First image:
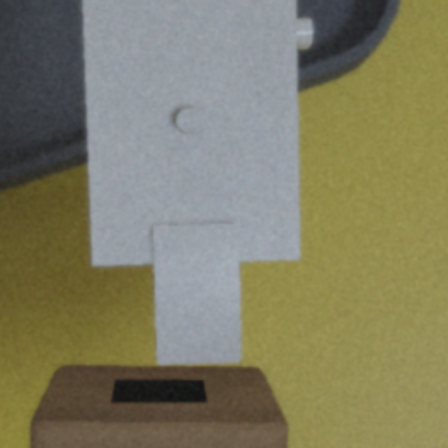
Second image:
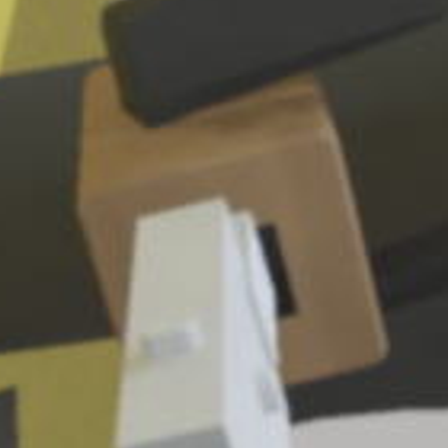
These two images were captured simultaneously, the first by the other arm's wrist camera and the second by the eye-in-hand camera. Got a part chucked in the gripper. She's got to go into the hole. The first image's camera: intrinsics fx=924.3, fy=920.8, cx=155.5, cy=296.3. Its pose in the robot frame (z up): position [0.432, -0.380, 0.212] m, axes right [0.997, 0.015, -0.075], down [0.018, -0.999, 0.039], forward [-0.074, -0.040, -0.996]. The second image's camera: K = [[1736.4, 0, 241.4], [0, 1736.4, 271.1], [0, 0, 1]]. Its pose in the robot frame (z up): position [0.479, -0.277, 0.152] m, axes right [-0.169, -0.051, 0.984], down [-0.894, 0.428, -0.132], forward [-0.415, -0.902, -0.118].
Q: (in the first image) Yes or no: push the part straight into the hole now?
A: No. Tilt the part's rear end 2° to the right and 3° toward the viewer, pivoting on its tip. Move the part 3 mm to the left and 1 mm toward the viewer. Then push it straight in.
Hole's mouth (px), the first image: (159, 390)
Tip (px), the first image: (196, 357)
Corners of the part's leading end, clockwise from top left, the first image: (156, 352), (233, 349), (241, 362), (157, 365)
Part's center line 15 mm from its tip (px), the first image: (192, 175)
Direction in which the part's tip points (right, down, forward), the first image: [0.03, 1.00, 0.09]
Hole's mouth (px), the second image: (236, 281)
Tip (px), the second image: (214, 261)
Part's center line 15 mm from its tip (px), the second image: (214, 370)
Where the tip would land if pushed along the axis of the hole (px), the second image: (213, 247)
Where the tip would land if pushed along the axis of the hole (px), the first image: (196, 388)
